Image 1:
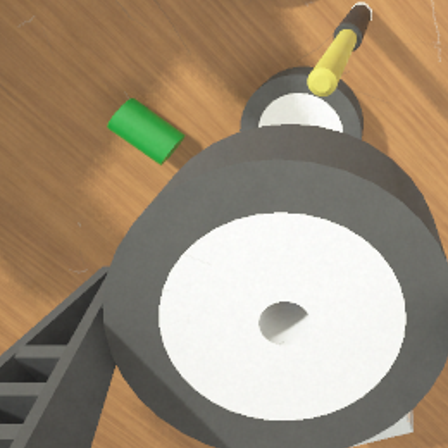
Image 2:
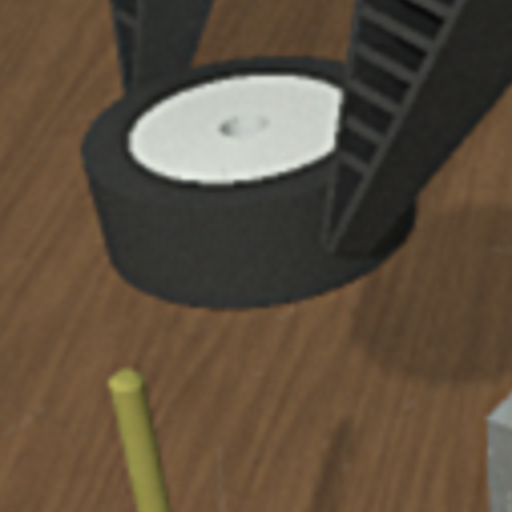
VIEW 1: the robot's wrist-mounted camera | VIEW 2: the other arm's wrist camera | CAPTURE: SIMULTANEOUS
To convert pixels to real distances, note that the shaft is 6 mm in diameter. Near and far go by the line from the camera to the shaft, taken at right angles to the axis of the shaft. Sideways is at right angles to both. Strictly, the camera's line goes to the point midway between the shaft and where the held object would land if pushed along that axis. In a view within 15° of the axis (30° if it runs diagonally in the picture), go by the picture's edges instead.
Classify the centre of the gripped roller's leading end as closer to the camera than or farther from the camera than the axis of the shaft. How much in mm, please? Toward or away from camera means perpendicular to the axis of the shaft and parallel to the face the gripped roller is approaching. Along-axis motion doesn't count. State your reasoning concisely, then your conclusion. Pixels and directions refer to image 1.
Image 1: leading end at (296, 260), shaft at (321, 83)
Image 2: leading end at (264, 227), shaft at (125, 376)
Let g be the gap along the axis, d the offset away from image 1's camera, and s the offset to the right in image 1
s ≈ 8.2 mm
In image 1 it looks 30.9 mm out along the axis: 0.25 g + 0.96 d - 0.14 s = 30.9
In image 2 it looks 21.1 mm out along the axis: 0.8 g + 0.02 d + 0.6 s = 21.1
Solving: g = 19.5 mm, d = 28.3 mm
Final answer: 28.3 mm farther

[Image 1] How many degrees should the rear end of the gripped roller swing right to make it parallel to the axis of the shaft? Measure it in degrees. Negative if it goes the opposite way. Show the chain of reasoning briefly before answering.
Leading end at (296, 260)
10 mm back along its center line: (291, 290)
If it were straight, that would be at (286, 291)
The difference has a component of 3.5 px right
At about 5.91 px/mm, that's 3.5 / 5.91 = 0.6 mm
Its rear end leans asin(0.6 / 10) = 3° that way, so its leading end points left
Final answer: -3
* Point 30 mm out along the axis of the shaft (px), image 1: (296, 127)
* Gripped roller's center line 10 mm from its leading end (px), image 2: (254, 176)
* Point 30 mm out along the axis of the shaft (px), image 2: (94, 230)
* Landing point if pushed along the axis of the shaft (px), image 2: (276, 318)
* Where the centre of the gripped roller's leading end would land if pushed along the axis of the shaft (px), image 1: (311, 214)

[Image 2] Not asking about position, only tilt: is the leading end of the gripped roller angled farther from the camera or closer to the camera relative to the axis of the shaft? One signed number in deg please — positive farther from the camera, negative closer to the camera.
-3

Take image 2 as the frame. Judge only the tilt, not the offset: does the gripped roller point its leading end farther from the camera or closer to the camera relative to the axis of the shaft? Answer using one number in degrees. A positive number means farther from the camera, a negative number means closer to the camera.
-3
